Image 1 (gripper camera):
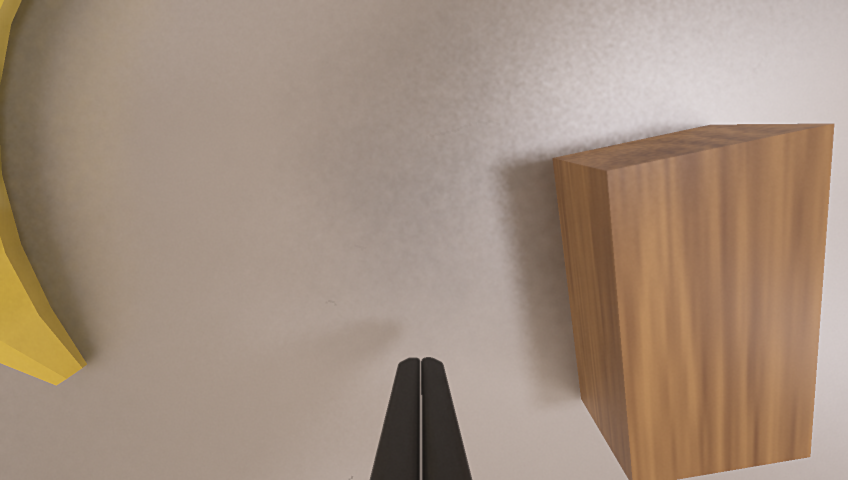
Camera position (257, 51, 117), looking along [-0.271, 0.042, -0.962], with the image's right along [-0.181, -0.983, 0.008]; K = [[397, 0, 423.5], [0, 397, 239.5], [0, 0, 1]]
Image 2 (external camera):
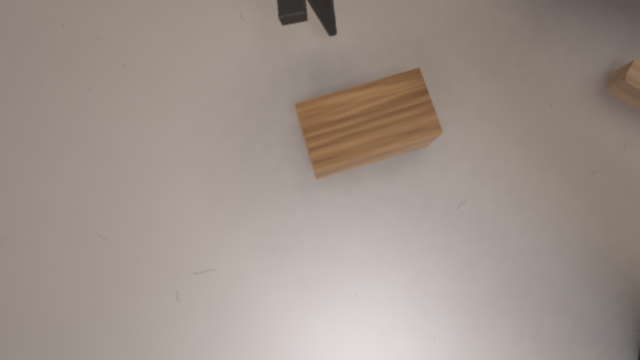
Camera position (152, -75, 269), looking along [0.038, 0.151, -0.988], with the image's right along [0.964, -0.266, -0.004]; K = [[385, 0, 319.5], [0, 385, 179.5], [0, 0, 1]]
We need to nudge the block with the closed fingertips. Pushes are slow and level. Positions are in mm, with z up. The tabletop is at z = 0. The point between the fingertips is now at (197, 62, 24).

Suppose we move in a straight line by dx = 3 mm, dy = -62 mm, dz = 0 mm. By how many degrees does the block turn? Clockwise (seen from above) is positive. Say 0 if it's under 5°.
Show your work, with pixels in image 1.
The push goes from (420, 364) to (653, 315).
In image 1, it goes mostly right.
The center of mass is at (673, 298). Projected to the push's height, it's at (688, 308).
The push's line passes through the center of mass.
Pushing right, through the center of mass, slides it with almost no turn.
Answer: 0
